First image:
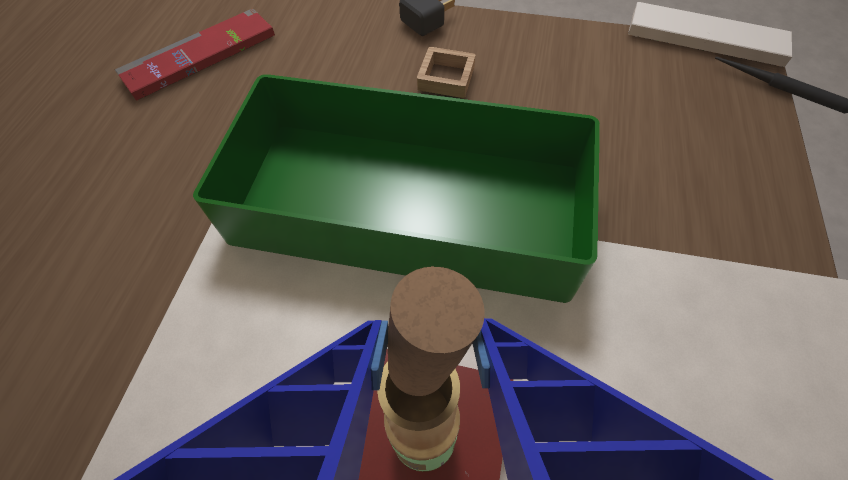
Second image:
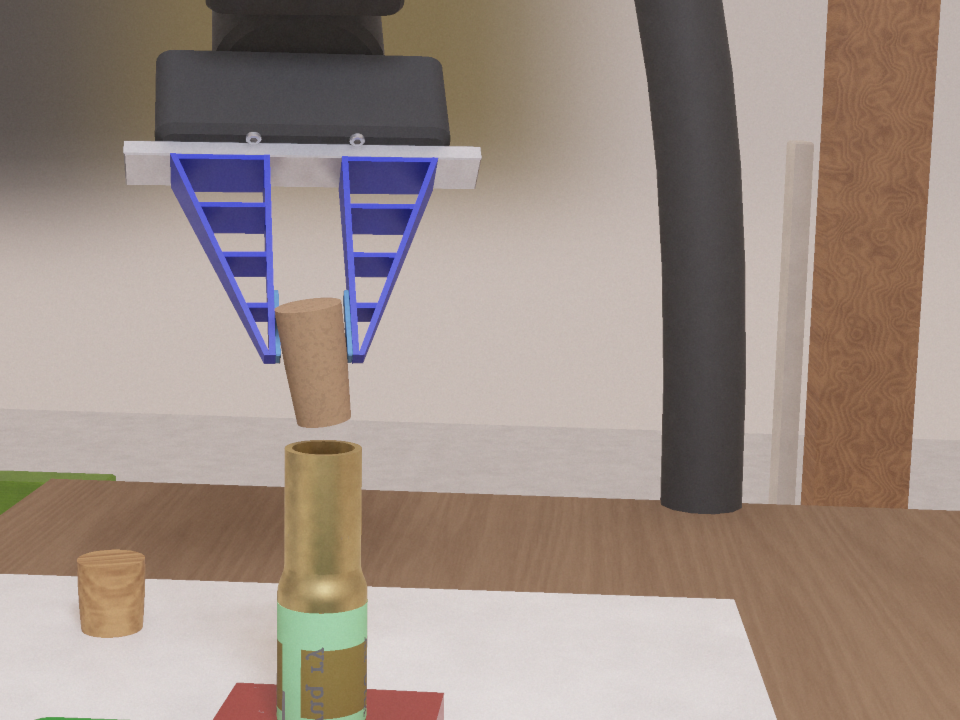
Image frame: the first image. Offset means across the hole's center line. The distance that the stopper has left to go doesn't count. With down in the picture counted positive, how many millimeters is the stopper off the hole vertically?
-3.5 mm
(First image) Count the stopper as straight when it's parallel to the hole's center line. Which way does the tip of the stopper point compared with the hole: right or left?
Left
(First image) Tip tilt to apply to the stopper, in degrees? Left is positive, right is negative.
-8°
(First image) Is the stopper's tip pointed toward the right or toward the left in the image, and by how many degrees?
Toward the left, 8°
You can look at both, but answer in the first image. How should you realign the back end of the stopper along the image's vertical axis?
Tilt it down
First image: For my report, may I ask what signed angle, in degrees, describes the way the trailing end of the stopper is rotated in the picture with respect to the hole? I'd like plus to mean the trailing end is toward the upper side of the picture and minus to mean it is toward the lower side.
+3°
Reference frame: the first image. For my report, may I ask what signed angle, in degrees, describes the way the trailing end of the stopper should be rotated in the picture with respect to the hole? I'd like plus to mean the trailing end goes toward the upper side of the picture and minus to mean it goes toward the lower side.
-3°
